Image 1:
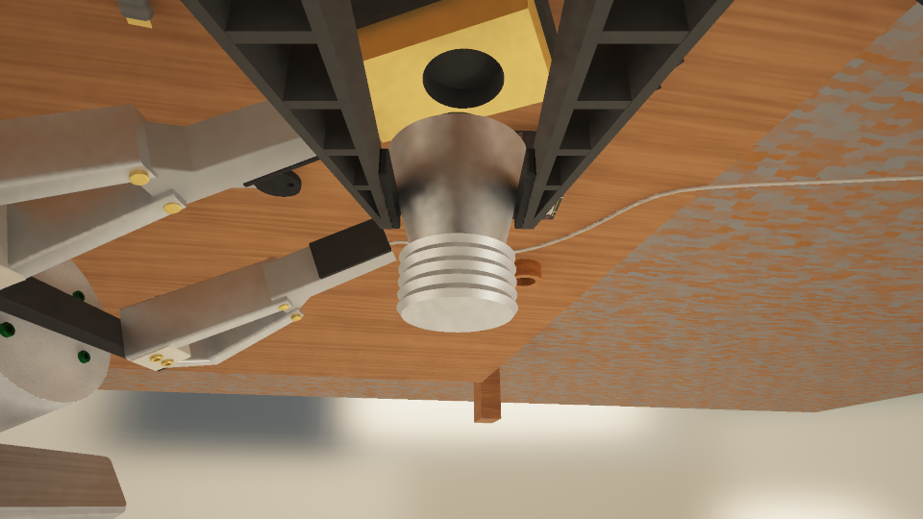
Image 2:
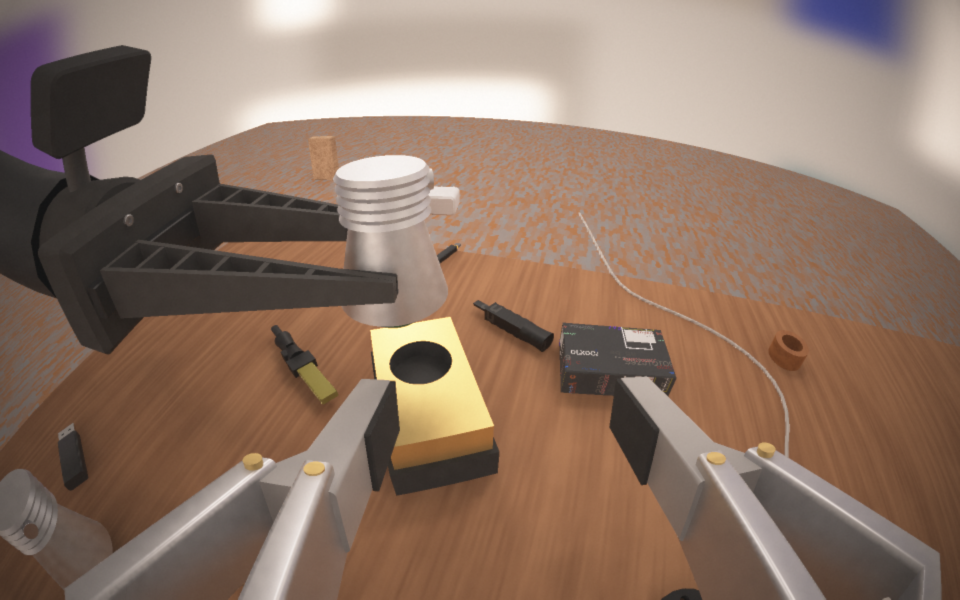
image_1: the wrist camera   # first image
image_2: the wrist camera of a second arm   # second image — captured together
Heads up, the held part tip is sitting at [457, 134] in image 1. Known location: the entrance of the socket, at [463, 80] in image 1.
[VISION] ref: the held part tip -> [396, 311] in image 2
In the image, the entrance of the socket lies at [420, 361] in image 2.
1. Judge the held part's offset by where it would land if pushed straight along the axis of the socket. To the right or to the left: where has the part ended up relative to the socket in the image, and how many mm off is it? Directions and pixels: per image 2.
To the left, 7 mm

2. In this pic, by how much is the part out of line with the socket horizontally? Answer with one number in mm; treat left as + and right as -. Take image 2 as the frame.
+7 mm
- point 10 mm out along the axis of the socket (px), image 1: [463, 104]
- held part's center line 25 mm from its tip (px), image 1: [457, 207]
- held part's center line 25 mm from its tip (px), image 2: [389, 254]
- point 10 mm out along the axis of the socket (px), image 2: [418, 343]
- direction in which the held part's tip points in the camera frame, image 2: [-0.01, 0.82, 0.58]
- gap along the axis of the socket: 27 mm
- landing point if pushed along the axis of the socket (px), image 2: [404, 363]
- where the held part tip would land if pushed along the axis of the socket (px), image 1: [457, 65]
